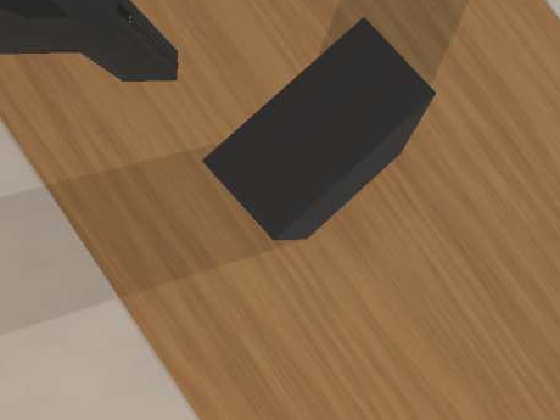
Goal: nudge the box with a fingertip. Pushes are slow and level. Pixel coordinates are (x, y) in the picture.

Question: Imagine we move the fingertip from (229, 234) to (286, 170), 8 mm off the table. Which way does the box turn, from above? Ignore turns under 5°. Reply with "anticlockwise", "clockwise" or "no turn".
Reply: clockwise
